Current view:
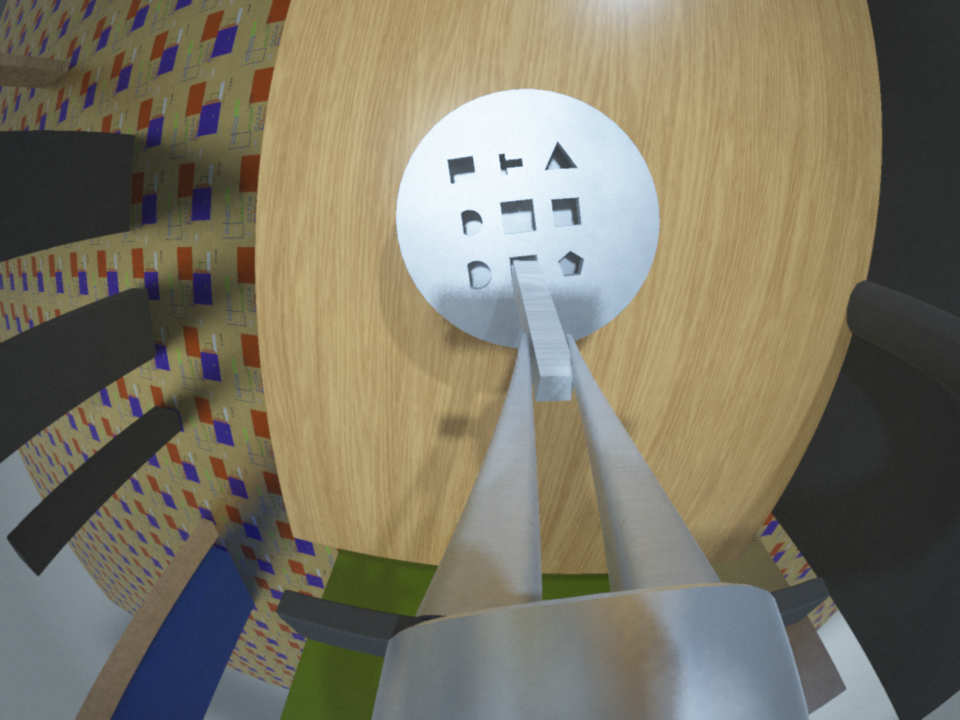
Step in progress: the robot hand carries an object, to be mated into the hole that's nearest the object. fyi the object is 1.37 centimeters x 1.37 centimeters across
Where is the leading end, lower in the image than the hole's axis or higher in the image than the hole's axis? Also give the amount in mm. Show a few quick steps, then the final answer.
Leading end at (524, 271), hole at (524, 269)
Gap along the axis ≈ 3.1 mm
Pushed straight in, it lands at (524, 271)
Its miss has a component of 1.8 px toward the bottom of the picture
Scale that way ≈ 1.78 px/mm
Offset = 1.8 / 1.78 = 1.0 mm
Final answer: Lower, 1.0 mm

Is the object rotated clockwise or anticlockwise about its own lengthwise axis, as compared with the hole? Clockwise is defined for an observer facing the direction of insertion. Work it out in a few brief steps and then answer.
Across its leading end, its midline runs from (512, 271) to (537, 272)
Matched to the hole, that would run from (512, 273) to (537, 270)
So it's rolled about 9° clockwise
Final answer: Clockwise

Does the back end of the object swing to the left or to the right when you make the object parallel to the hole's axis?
Left

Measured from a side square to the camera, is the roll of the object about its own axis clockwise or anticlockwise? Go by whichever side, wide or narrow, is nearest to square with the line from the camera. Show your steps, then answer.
Across its leading end, its midline runs from (512, 271) to (537, 272)
Square to the camera, that would run from (512, 275) to (536, 268)
So it's rolled about 19° clockwise
Final answer: Clockwise

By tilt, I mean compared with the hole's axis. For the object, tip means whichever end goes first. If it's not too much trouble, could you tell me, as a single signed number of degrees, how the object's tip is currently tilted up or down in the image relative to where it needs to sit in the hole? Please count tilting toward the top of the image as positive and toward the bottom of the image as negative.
+22°

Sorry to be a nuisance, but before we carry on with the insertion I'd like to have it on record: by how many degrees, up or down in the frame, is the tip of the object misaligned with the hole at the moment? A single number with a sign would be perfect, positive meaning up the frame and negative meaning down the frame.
+22°
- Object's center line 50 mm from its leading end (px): (540, 328)
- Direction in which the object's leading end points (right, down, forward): [-0.04, -0.68, 0.73]
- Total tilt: 22 degrees
